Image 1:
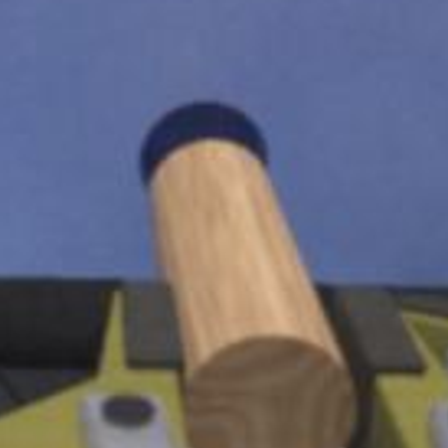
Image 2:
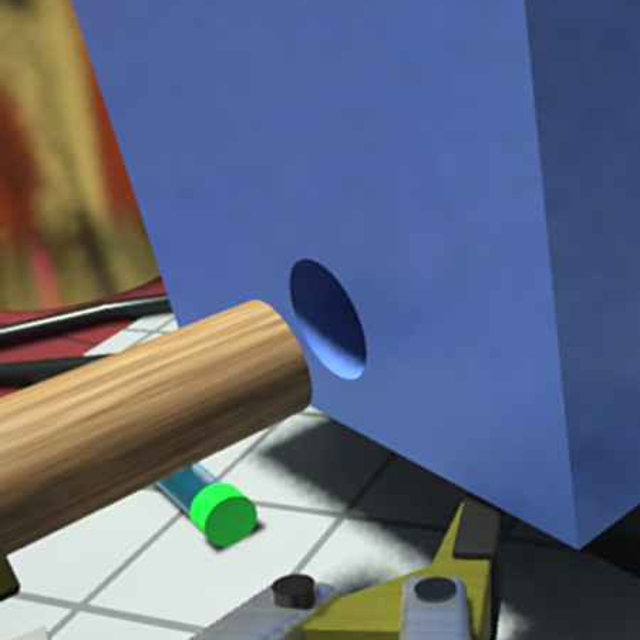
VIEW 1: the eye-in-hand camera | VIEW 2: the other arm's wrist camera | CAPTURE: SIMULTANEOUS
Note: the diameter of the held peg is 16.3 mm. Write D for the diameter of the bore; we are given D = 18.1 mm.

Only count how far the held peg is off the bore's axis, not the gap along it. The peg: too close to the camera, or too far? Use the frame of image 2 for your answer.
Too far
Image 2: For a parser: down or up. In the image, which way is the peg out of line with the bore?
down
